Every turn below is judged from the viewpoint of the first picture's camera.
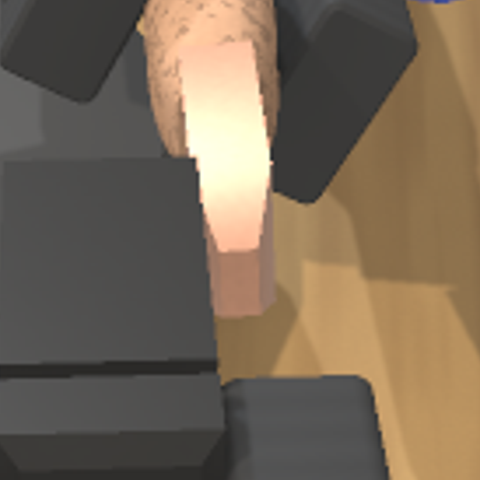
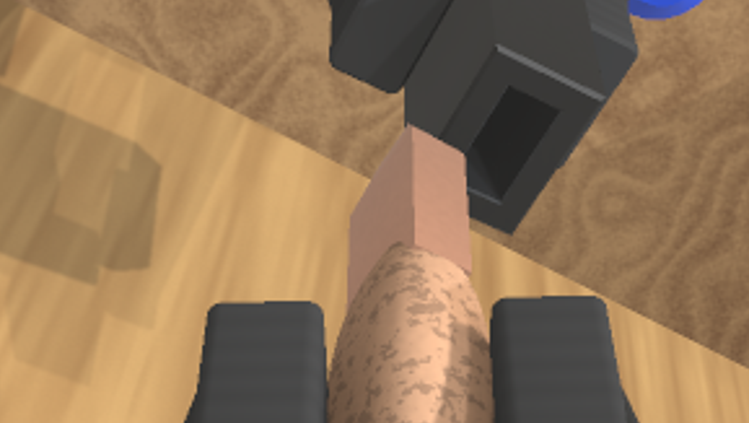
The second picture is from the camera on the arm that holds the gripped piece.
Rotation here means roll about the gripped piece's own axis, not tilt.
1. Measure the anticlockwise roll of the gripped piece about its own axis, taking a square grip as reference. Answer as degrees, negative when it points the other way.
32.0
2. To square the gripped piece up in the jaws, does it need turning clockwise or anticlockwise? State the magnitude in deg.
clockwise, 32.0°
